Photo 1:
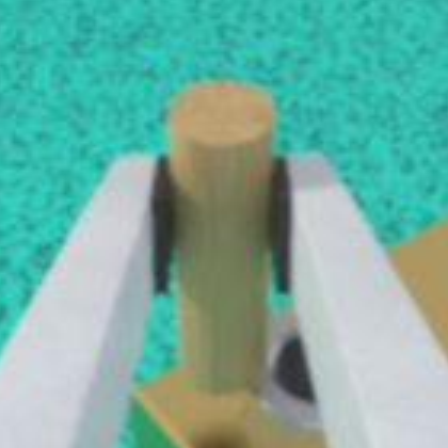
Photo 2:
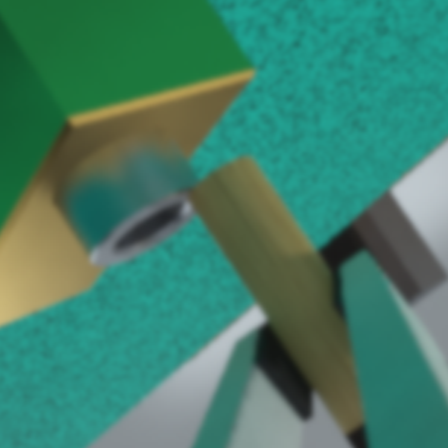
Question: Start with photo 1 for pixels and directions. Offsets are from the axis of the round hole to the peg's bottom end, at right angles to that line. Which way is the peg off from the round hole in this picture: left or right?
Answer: left
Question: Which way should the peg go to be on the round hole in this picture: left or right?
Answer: right
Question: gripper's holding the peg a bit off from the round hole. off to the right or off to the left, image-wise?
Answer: to the left
